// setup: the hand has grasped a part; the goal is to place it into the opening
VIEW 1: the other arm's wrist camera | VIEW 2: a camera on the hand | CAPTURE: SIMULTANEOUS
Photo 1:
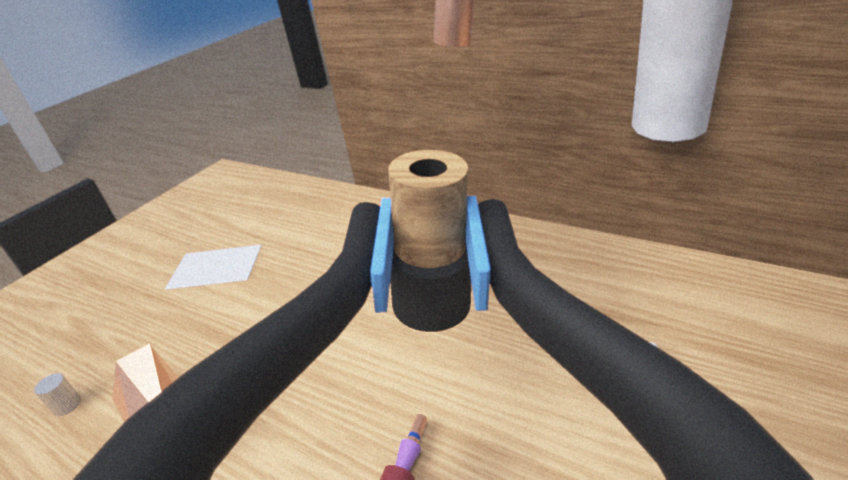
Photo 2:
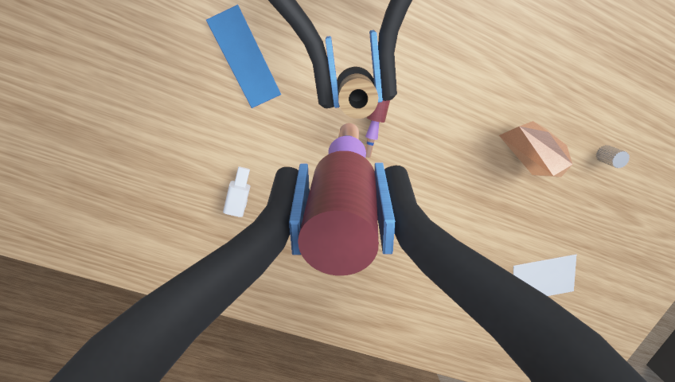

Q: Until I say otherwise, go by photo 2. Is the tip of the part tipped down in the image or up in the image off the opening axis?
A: Up
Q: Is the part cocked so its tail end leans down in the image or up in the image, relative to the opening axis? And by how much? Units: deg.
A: 8° down
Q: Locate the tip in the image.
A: [349, 132]
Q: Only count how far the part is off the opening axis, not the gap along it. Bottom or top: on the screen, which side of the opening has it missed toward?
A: bottom
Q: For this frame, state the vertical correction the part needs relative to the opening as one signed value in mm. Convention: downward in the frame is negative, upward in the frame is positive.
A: +8 mm
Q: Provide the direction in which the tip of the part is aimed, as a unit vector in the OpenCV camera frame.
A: [0.06, -0.48, 0.87]
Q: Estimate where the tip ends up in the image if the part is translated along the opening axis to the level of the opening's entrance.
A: [347, 119]
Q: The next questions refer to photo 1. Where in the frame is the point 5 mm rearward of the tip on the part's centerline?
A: [454, 13]
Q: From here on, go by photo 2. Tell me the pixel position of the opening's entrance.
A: [358, 98]
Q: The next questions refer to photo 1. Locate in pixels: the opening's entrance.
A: [428, 167]
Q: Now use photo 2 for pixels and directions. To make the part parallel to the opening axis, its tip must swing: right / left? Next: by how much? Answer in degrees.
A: 3° left
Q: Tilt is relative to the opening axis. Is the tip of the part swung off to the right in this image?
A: Yes.
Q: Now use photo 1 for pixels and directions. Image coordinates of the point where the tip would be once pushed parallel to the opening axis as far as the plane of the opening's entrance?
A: [451, 149]
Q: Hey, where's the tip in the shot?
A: [452, 43]
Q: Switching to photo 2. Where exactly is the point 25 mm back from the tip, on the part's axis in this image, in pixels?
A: [346, 164]
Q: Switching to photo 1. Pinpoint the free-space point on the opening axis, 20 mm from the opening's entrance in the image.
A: [425, 62]
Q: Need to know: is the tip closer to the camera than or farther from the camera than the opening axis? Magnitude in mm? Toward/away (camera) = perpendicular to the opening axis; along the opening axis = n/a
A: 7 mm farther
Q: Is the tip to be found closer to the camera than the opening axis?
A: No
